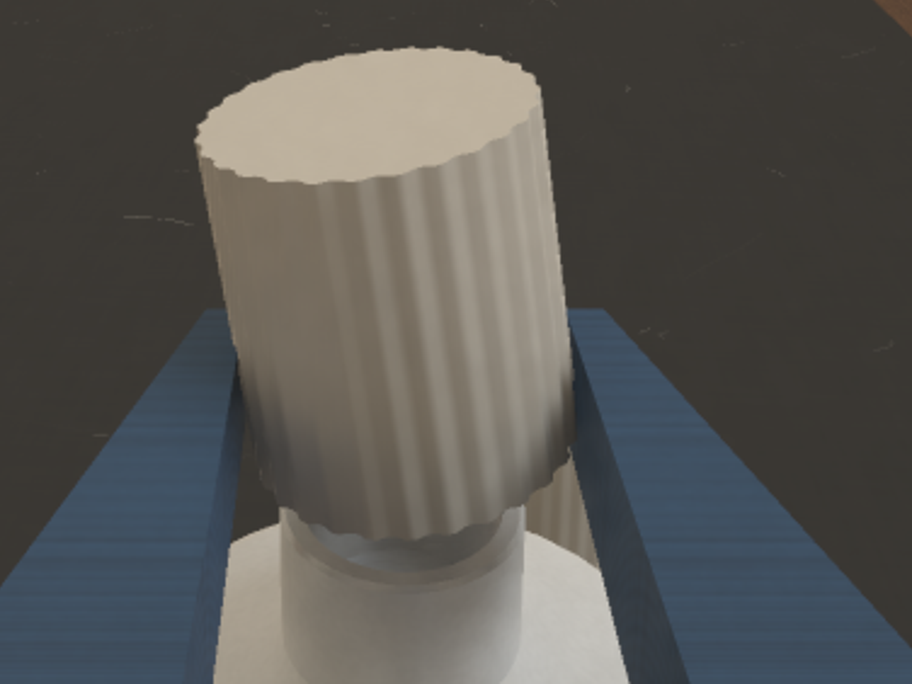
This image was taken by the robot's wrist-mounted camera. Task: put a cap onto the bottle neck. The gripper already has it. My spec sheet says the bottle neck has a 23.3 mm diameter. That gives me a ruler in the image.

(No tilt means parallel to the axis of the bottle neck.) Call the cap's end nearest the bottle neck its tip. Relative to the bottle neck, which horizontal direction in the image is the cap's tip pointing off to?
Right
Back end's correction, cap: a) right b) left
a
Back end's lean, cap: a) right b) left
b
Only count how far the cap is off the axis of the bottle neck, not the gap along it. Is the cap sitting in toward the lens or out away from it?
in
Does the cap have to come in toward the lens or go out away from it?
out
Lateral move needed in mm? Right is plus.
-1.1 mm
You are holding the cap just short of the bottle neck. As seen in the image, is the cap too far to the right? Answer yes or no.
Yes
